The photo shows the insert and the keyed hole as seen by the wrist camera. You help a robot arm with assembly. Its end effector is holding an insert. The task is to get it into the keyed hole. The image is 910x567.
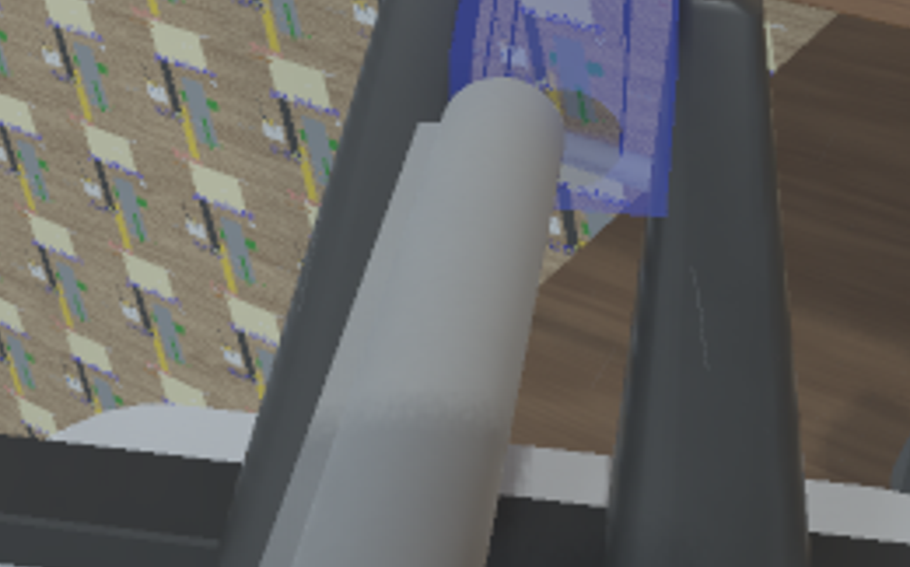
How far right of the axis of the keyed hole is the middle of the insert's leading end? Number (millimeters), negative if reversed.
-4
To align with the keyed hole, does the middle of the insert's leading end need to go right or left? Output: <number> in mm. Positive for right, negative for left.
4
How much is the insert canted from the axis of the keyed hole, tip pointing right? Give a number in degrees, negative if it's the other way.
2.6
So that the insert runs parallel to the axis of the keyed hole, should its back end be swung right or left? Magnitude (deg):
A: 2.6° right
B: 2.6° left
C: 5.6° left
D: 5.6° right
A
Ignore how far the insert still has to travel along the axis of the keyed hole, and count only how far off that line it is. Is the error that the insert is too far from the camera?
No
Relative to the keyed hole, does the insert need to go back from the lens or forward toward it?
Back from the lens, 1 mm.
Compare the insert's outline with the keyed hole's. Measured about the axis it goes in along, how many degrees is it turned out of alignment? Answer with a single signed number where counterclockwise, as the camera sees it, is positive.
+6.2 degrees
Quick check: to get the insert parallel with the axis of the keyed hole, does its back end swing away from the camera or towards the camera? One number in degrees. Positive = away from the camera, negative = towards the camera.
15.0
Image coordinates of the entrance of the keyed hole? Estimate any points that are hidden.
(559, 139)
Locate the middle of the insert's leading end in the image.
(502, 135)
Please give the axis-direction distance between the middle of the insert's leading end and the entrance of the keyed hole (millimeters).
1 mm
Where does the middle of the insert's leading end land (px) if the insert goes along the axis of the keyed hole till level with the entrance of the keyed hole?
(504, 123)
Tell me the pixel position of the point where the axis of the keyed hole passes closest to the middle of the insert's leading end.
(558, 152)
